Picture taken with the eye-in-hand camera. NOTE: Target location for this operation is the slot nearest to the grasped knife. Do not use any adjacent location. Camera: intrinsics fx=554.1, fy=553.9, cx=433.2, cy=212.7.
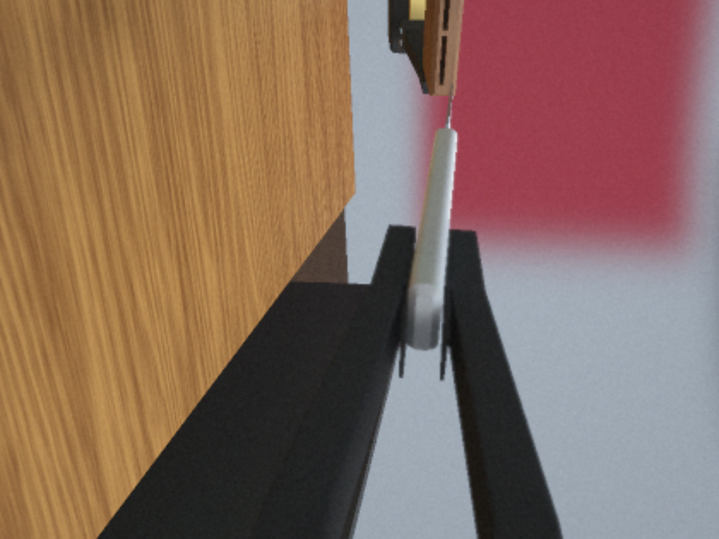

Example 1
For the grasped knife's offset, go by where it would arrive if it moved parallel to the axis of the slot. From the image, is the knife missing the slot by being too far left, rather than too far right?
Yes
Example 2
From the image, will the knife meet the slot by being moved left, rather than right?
No
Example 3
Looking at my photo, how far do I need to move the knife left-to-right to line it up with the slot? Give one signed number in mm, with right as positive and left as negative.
+2.4 mm
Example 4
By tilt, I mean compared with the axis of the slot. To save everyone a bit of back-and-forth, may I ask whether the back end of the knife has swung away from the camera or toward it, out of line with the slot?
Toward
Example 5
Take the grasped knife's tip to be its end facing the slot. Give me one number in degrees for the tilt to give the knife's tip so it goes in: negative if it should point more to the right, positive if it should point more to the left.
+9°
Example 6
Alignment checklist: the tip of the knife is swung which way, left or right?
right
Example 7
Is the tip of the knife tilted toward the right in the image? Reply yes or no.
yes
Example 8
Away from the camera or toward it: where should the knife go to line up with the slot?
Toward it
